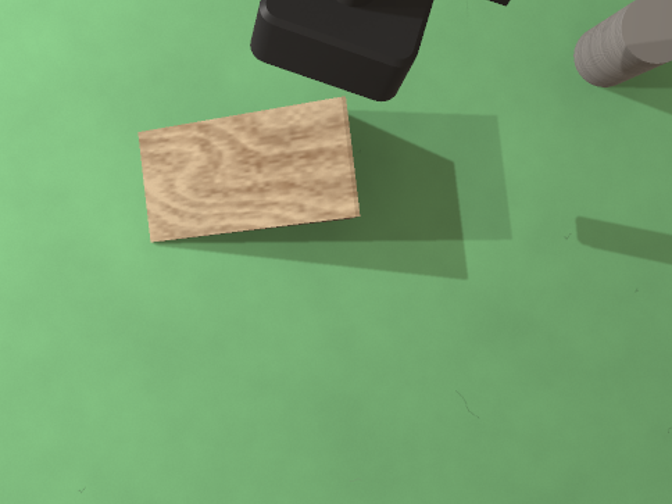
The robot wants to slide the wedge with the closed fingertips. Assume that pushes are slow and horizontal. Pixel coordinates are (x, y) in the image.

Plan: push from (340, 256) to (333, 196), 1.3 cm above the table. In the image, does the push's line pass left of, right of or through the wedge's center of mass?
Right of it

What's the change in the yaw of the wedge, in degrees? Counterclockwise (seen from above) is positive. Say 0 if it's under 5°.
22
